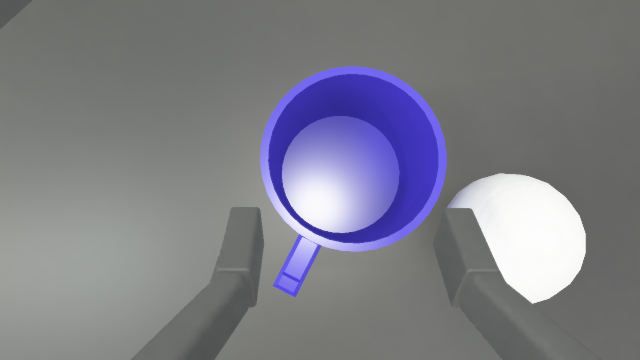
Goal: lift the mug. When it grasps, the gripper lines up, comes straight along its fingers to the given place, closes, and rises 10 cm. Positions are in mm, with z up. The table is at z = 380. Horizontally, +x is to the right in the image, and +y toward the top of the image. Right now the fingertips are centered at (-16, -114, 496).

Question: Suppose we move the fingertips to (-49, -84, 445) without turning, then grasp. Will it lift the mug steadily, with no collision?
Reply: Yes.

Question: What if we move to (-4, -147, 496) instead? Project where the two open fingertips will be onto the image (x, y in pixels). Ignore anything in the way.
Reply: (295, 327) and (473, 327)

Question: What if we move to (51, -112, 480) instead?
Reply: (439, 220) and (591, 221)

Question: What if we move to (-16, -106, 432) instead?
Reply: (279, 205) and (395, 206)

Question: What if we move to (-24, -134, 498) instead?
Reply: (236, 289) and (416, 289)

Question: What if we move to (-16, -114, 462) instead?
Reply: (272, 223) and (411, 223)

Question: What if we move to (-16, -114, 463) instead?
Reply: (272, 223) and (412, 223)
